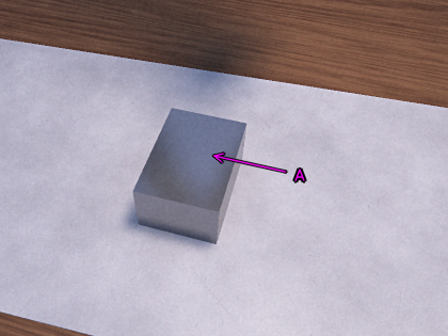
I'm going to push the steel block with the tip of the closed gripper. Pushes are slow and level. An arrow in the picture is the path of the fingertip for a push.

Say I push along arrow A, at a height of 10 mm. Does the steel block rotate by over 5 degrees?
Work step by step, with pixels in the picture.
The push goes from [285, 171] to [214, 156].
In the picture, it goes mostly left.
The center of mass is at [193, 173]. Projected to the push's height, it's at [193, 182].
The push's line passes above the center of mass.
Pushing left, above the center of mass, turns it counterclockwise.
Answer: Yes
